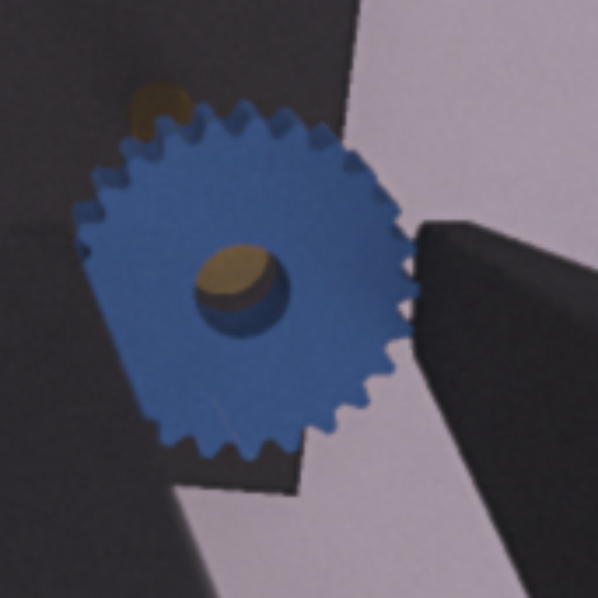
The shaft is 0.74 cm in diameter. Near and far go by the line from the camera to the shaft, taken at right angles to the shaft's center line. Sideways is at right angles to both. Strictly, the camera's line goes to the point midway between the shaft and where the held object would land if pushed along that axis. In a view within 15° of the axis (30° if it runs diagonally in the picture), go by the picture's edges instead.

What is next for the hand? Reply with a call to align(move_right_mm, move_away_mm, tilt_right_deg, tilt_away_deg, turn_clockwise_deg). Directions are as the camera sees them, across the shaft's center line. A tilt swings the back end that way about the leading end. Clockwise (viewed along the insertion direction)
align(0.1, 0.0, 0, 0, 0)

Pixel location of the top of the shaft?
(224, 252)

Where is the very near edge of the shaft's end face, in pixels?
(206, 213)

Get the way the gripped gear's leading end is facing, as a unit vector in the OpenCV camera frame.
[-0.01, -0.22, 0.98]

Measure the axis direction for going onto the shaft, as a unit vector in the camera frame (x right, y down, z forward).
[0.00, -0.22, 0.98]

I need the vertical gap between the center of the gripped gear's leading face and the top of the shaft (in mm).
5

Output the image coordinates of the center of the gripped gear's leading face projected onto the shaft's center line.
(231, 267)

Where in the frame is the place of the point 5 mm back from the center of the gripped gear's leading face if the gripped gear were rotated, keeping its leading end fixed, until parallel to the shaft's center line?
(237, 282)

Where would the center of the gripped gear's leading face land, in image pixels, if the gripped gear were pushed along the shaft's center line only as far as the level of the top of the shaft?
(223, 252)
